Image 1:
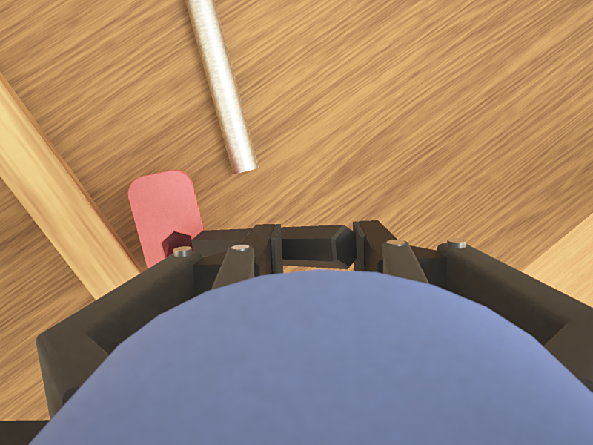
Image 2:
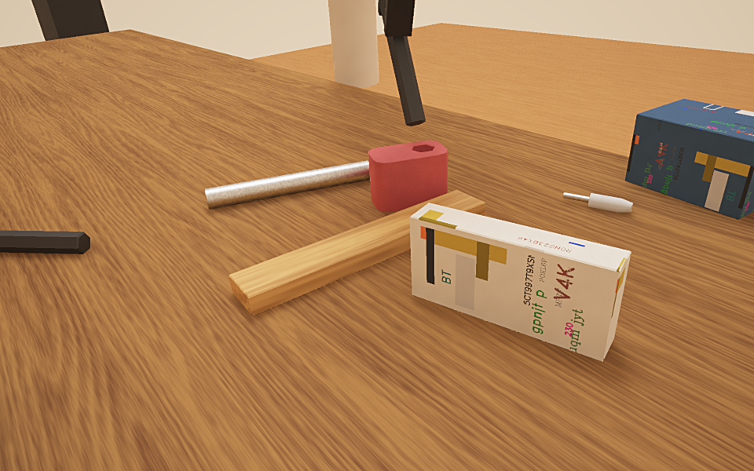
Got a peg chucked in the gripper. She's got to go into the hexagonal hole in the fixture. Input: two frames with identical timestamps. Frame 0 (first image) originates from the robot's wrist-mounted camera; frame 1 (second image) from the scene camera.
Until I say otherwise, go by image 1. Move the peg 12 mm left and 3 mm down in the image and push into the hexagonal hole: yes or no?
No. Swing the peg's tail end 28° left and 8° down in the image, pivoting on its leading end. Twist it 9° counterclockwise, as seen from its tail end. Then make that move, and slide it straight in.
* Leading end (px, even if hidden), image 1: (203, 245)
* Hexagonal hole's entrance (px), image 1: (178, 247)
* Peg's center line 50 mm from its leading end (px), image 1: (267, 246)
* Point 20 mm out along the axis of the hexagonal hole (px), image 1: (176, 255)
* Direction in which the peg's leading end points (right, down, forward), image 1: [-0.66, 0.03, 0.75]
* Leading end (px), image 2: (416, 123)
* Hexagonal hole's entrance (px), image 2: (423, 147)
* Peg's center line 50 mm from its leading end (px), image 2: (400, 54)
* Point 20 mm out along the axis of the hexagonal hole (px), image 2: (422, 119)
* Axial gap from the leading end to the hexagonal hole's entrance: 14 mm
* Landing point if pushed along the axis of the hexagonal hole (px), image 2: (416, 142)
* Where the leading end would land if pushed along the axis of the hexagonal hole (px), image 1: (202, 240)
